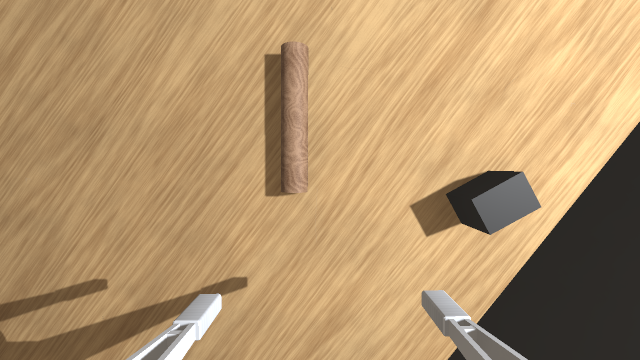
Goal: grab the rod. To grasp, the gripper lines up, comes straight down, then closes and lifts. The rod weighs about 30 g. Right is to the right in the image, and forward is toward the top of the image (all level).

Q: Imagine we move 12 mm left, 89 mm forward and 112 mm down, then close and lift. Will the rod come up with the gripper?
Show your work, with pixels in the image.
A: Open fingertips: [253, 135] and [360, 134]
Their height above the table: 8 mm
Way in: clear.
The fingers overlap it by 15 mm from their tips.
Width at the pads: 22 mm
Once gripped, the pads press on it head-on.
Weight: about 30 g
Center of mass: [294, 120], 12 mm horizontally from the middle of where it's gripped
The pads can hold that.
Answer: Yes.
